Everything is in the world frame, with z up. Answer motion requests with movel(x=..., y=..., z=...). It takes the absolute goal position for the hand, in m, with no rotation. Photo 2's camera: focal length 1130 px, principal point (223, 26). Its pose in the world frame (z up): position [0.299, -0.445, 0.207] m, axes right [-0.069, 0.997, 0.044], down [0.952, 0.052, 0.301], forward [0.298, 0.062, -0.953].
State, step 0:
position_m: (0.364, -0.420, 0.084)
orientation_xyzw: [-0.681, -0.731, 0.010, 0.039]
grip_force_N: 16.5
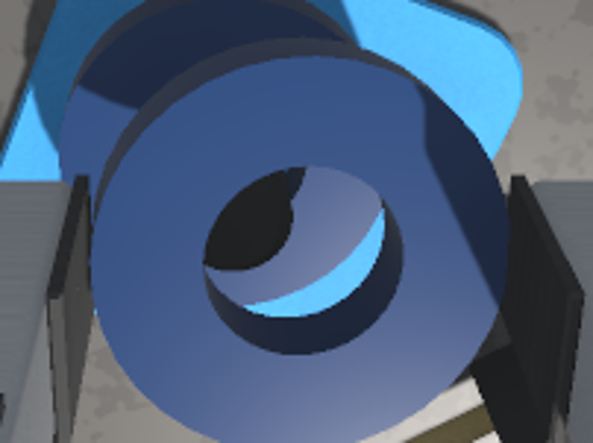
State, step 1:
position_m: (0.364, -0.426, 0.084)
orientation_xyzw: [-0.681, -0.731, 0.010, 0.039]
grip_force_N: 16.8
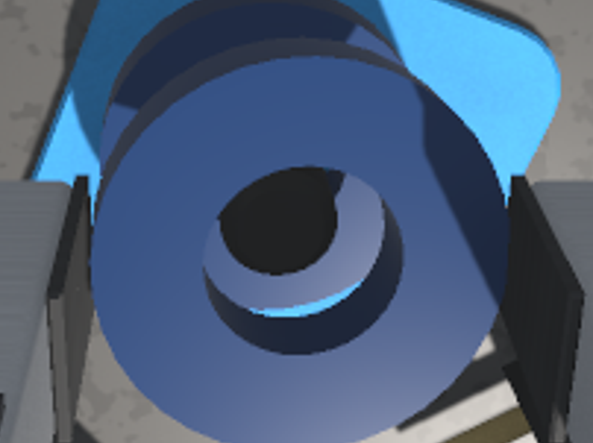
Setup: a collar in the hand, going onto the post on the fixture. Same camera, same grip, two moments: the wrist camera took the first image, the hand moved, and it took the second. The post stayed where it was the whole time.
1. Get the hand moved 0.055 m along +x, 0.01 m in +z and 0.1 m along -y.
movel(x=0.419, y=-0.526, z=0.094)
